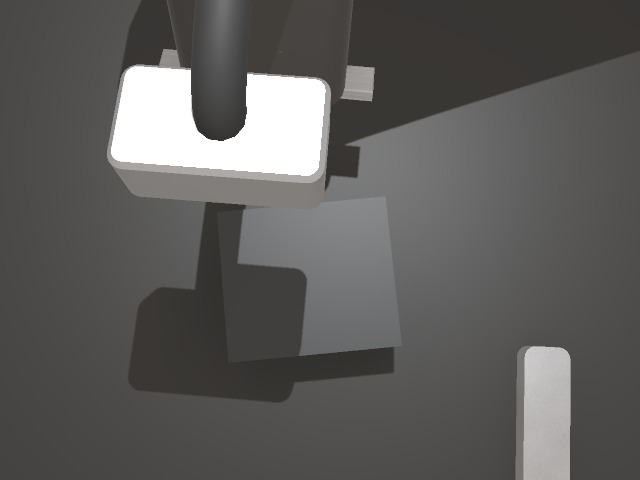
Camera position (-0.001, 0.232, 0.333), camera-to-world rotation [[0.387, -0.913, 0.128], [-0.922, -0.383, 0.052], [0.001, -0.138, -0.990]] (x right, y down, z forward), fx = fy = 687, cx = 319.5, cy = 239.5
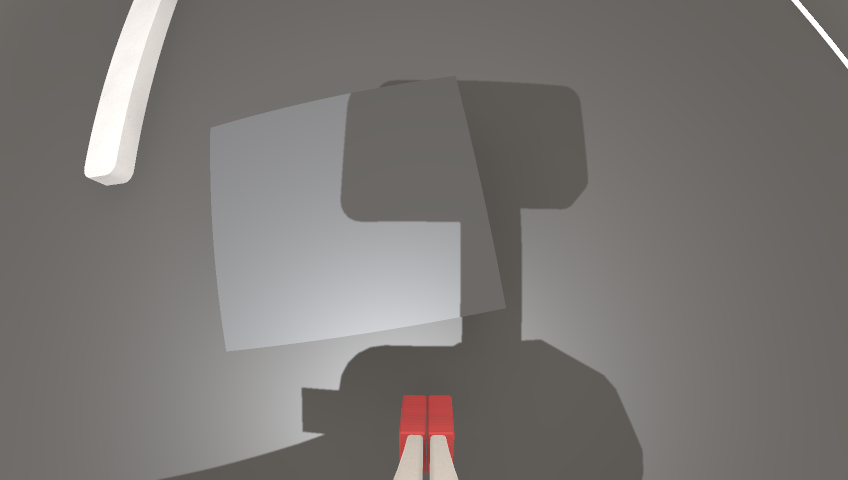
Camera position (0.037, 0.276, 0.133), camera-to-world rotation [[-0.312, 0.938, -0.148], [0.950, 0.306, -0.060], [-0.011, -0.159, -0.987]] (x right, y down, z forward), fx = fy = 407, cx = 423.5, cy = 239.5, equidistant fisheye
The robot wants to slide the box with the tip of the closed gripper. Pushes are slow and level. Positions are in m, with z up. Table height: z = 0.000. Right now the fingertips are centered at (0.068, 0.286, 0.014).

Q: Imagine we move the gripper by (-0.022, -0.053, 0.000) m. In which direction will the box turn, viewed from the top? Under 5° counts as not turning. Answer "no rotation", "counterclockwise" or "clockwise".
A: clockwise

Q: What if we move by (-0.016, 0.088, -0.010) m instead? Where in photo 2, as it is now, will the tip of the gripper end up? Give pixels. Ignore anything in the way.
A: (670, 419)
